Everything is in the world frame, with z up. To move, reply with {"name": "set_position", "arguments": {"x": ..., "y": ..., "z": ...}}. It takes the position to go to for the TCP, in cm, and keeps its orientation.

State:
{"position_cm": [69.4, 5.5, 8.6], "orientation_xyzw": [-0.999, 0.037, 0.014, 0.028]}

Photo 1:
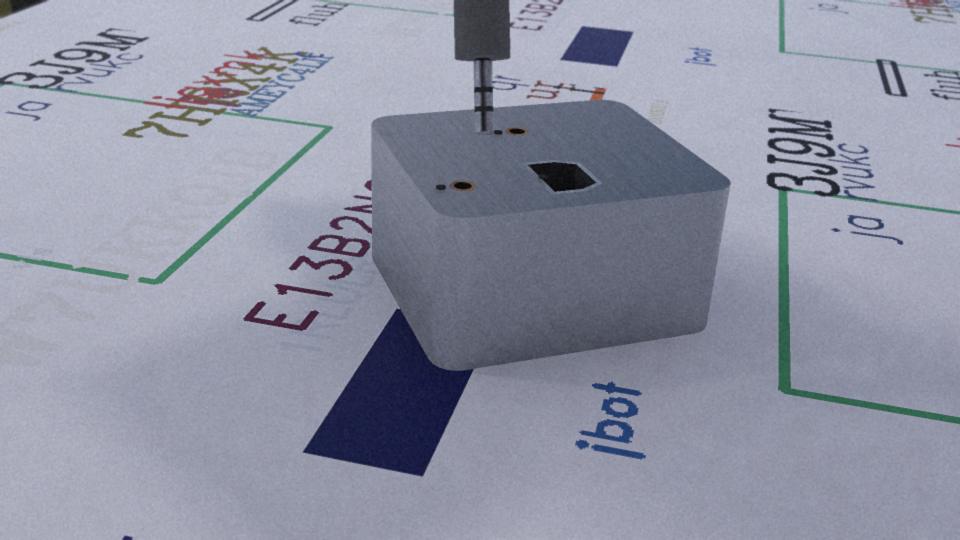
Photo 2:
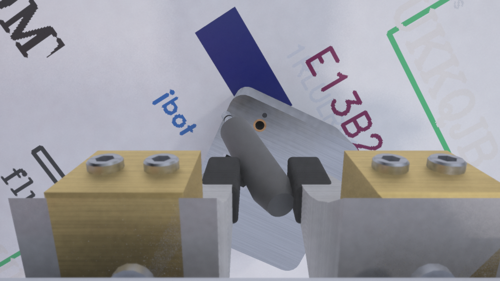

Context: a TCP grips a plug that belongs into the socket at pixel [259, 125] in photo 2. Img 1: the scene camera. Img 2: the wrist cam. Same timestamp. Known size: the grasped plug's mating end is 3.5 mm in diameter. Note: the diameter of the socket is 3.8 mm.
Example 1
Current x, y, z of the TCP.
[69.4, 5.5, 8.6]
